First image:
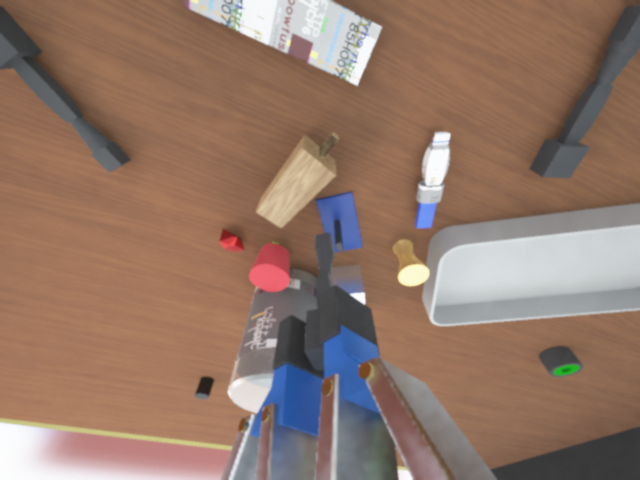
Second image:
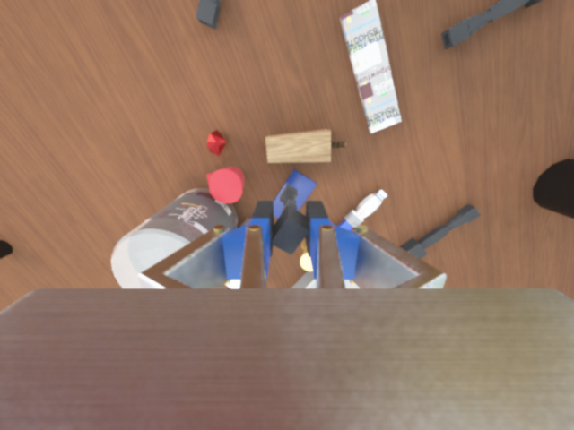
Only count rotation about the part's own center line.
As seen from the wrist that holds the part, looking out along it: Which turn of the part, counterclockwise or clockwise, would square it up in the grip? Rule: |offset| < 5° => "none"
Counterclockwise
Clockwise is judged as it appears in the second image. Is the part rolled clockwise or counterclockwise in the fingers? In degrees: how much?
Clockwise, 32°
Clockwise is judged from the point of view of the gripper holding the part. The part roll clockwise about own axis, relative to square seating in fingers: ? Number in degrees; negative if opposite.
+32
